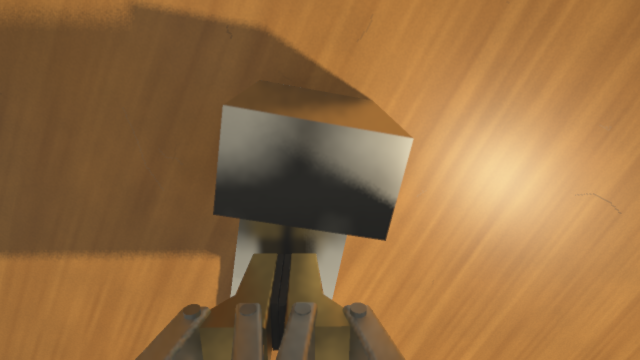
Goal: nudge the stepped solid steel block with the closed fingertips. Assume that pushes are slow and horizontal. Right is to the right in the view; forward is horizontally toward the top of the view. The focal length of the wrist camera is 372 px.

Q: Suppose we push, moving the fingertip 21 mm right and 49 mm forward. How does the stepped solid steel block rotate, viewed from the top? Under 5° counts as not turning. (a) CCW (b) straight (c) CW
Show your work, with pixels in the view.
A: The push goes from [285, 274] to [347, 143].
In the view, it goes mostly up.
The center of mass is at [301, 191]. Projected to the push's height, it's at [301, 185].
The push's line passes right of the center of mass.
Pushing up, right of the center of mass, turns it counterclockwise.
Answer: a

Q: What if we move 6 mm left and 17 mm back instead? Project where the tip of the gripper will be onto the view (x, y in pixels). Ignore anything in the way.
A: [270, 313]

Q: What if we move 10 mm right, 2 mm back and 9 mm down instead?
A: [312, 265]

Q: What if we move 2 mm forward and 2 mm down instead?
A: [285, 267]

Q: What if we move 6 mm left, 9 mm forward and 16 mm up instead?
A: [260, 278]
